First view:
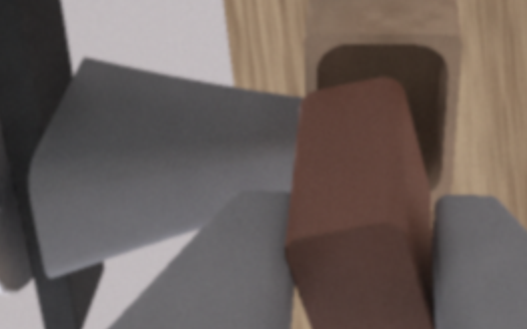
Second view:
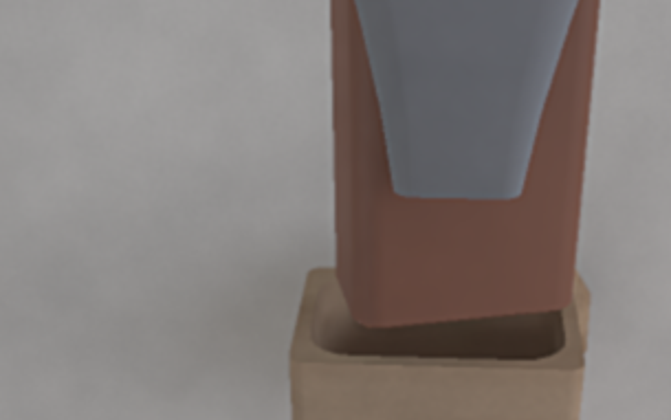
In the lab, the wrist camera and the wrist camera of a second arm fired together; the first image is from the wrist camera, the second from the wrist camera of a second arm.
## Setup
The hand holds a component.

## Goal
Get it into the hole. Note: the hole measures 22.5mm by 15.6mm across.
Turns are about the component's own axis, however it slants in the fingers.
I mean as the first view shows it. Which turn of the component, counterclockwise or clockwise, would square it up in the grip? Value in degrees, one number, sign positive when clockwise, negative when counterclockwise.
14.5

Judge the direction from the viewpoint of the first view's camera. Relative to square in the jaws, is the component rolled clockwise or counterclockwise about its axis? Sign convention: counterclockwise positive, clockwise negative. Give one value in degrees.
14.5
